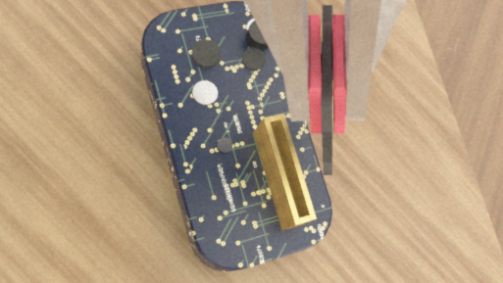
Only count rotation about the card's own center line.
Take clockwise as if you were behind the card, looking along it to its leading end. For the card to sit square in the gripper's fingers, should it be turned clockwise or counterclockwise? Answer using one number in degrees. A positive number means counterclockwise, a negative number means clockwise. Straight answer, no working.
+1
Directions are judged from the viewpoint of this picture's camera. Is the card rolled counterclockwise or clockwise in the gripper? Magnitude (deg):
1° clockwise
